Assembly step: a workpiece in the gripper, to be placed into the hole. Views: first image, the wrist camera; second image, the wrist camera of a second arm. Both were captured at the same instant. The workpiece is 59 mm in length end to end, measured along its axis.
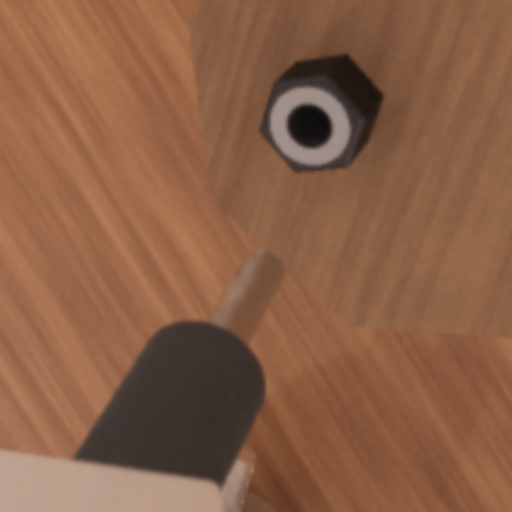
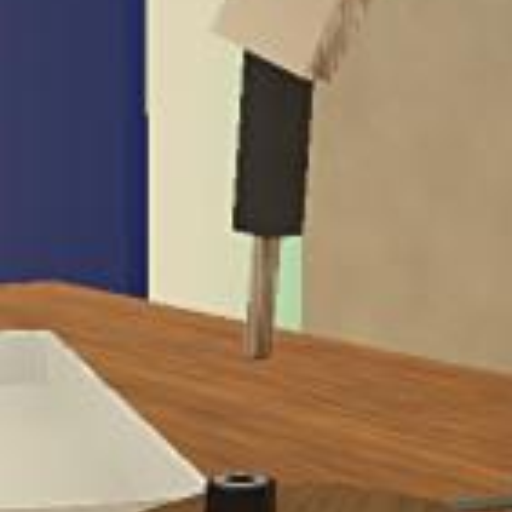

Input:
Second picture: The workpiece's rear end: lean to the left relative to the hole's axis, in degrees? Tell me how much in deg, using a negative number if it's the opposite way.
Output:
-4

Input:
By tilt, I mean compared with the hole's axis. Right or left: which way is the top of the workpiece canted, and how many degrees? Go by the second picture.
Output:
Right, 4 degrees

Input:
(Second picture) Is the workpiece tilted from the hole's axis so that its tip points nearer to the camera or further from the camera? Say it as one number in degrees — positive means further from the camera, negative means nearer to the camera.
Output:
3

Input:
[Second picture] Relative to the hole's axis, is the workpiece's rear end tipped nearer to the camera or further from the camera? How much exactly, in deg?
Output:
3° nearer

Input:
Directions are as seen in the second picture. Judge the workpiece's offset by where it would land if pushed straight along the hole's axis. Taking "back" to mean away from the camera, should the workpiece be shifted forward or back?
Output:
back

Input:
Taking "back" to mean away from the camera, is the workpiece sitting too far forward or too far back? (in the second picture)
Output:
too far forward
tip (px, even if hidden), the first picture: (264, 267)
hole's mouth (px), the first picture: (309, 126)
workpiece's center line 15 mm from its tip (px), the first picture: (214, 356)
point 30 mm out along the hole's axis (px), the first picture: (195, 248)
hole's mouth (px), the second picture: (240, 479)
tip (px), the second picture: (257, 357)
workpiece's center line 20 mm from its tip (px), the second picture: (268, 217)
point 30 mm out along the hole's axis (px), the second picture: (241, 279)
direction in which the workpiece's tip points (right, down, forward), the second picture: [-0.06, 0.99, 0.13]
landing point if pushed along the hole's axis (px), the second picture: (256, 490)
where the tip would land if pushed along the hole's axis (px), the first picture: (330, 185)

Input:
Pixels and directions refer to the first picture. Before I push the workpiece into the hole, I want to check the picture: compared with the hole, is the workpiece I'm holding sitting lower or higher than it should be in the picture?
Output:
lower

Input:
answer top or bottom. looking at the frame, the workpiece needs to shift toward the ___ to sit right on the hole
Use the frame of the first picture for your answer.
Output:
top

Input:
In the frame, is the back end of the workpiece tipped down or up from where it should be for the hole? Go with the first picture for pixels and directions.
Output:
down

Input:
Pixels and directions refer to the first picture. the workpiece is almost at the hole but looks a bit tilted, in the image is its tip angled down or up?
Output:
its tip is angled up.
